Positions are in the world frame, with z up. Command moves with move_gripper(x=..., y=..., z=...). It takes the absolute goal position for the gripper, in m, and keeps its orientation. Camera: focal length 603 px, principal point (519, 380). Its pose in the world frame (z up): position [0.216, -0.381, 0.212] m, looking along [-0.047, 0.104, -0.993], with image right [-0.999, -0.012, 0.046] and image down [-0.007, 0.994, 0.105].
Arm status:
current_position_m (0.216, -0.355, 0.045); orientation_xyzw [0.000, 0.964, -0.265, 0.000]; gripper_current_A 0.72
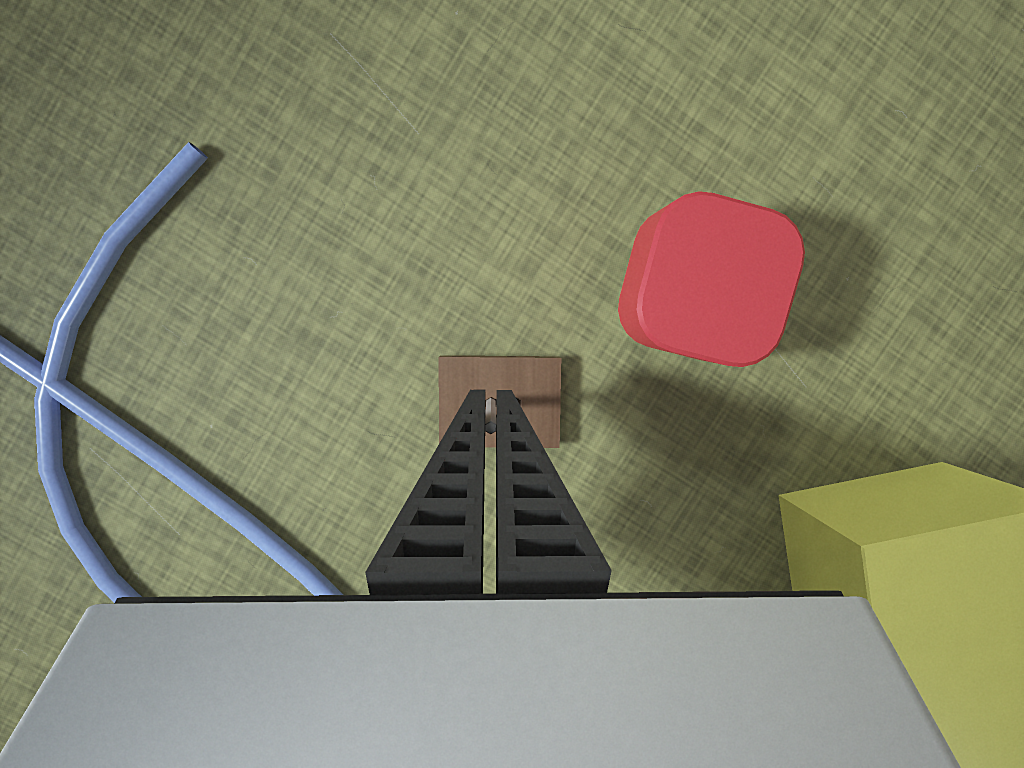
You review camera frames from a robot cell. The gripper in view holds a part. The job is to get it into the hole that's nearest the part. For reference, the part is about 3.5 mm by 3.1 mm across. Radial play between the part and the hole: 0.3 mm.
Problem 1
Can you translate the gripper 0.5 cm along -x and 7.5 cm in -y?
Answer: move_gripper(x=0.211, y=-0.430, z=0.045)
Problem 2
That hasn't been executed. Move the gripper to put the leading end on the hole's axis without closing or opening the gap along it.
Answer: move_gripper(x=0.216, y=-0.354, z=0.045)
